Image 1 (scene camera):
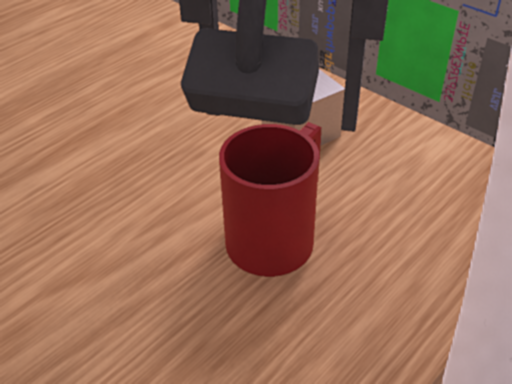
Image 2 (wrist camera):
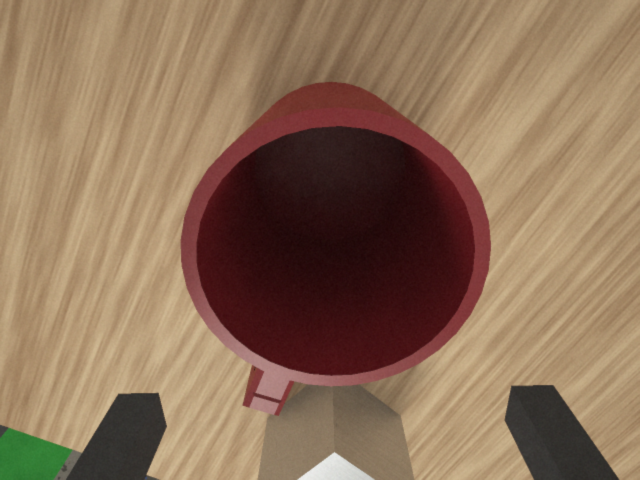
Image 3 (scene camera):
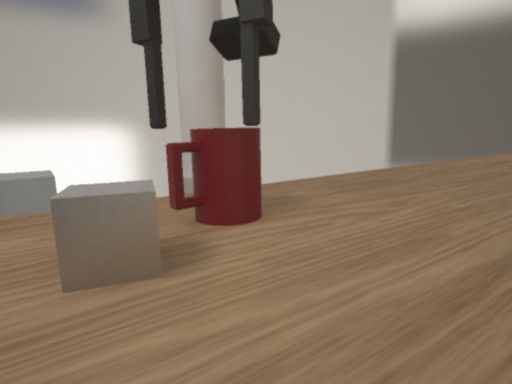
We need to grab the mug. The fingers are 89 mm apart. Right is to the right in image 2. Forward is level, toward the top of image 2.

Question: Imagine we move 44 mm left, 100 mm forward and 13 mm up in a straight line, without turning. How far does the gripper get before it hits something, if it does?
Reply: All the way
